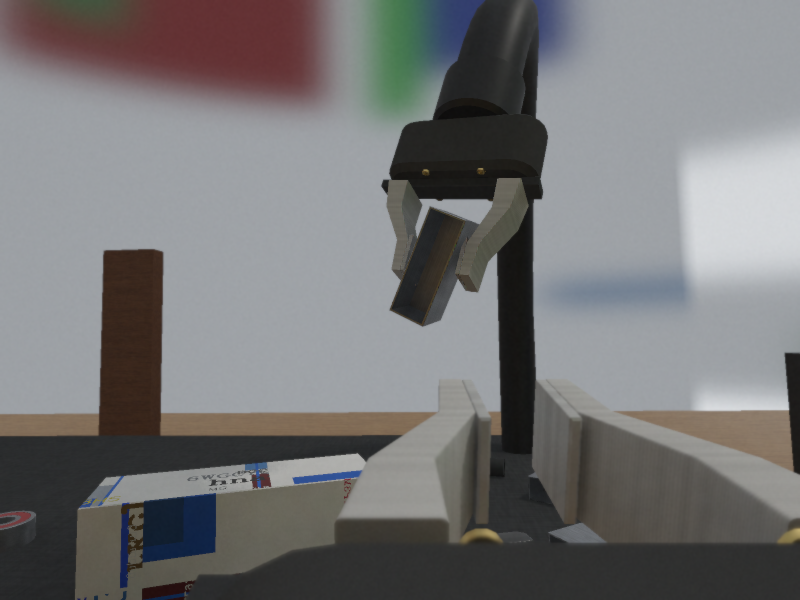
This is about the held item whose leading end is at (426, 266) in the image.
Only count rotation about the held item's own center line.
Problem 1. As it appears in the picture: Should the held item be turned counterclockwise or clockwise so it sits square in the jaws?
counterclockwise

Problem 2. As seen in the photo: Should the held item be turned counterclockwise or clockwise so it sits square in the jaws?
counterclockwise

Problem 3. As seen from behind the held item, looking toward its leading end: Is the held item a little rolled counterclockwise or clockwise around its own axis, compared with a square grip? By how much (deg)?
counterclockwise, 19.2 deg

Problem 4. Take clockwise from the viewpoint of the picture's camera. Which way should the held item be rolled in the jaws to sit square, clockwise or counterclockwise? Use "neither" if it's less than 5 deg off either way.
counterclockwise
